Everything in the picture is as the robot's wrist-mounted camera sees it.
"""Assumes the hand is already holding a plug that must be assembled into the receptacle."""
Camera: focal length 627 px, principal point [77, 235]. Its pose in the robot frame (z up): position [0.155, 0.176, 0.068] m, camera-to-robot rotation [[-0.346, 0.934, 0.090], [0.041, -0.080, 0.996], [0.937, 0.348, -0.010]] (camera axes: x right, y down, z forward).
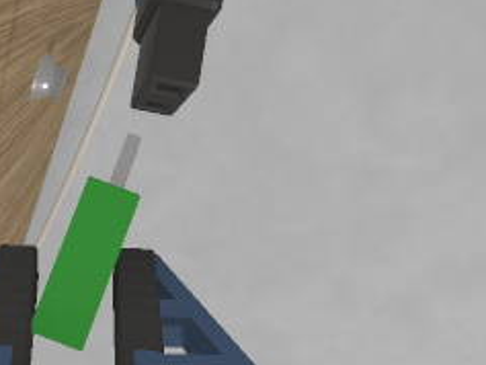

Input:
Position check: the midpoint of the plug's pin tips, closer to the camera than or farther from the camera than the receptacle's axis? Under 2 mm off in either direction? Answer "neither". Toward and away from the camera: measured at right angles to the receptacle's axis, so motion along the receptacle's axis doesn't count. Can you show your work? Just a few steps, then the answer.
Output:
Leading end at [132, 143], receptacle at [161, 99]
Gap along the axis ≈ 2.8 mm
Pushed straight in, it lands at [135, 128]
Its miss has a component of 32.6 px farther from the camera
Scale that way ≈ 1.89 px/mm
Offset = 32.6 / 1.89 = 17.2 mm
Answer: farther
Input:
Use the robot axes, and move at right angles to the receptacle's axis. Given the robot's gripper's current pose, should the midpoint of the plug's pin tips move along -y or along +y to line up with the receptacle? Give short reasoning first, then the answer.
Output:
Move right ≈ 3.4 mm, along [-0.20, -0.05, 0.98]
Move farther from the camera ≈ -17.3 mm, along [0.17, 0.98, 0.08]
y: 3.4 × -0.05 + -17.3 × 0.98 = -17.1 mm
Answer: -y
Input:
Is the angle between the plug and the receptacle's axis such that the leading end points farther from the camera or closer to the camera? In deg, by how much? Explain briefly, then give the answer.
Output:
If it were straight, the plug would be seen about 75° from end-on
It's seen about 73° from end-on
Its rear end leans 75 - 73 = 2° closer to the camera, so its leading end points farther from the camera
Answer: 2° farther
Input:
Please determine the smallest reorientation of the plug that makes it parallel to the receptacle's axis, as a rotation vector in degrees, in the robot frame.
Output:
[-2, -11, 2]
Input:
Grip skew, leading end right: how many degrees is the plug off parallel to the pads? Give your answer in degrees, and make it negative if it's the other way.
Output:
19
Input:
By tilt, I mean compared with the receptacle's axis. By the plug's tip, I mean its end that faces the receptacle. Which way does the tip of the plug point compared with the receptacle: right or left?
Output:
Right
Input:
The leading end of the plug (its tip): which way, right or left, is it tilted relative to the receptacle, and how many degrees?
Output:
Right, 11°
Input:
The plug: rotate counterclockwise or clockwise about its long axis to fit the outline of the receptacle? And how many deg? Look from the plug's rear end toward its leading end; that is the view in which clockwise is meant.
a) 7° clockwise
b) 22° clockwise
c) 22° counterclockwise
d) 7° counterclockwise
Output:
a
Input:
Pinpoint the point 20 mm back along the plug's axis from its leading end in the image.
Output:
[92, 249]
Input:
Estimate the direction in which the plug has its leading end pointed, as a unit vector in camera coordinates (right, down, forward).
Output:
[0.36, -0.92, 0.13]
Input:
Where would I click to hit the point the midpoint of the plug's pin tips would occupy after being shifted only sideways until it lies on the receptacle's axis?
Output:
[158, 117]
